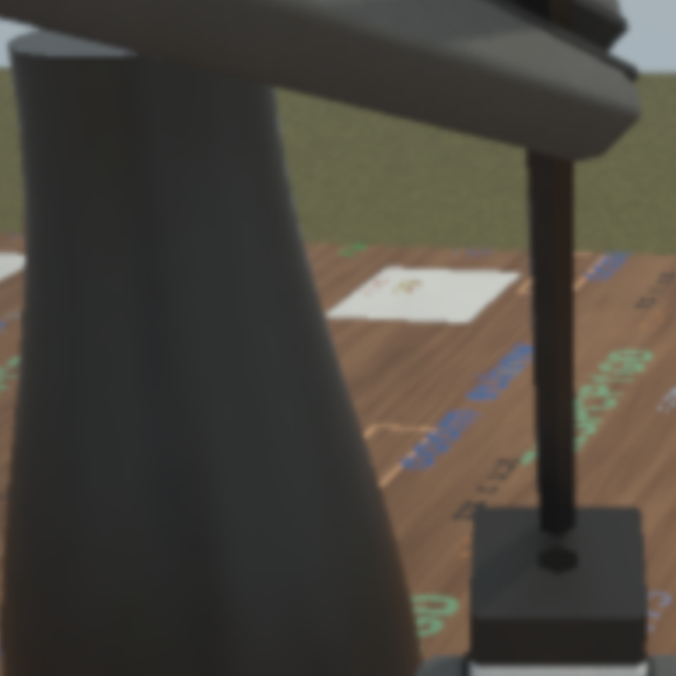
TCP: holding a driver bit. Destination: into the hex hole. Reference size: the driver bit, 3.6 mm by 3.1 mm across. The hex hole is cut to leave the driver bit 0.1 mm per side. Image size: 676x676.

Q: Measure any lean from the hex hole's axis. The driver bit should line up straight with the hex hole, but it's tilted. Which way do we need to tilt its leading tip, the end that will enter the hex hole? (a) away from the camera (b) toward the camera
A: b
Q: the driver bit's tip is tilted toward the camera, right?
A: no
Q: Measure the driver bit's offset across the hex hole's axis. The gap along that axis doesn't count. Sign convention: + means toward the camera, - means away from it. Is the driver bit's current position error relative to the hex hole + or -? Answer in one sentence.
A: The error is -.
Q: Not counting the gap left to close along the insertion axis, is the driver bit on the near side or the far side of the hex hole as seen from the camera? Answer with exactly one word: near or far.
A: far
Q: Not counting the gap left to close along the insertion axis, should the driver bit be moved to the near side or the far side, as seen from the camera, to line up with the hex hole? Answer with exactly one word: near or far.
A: near
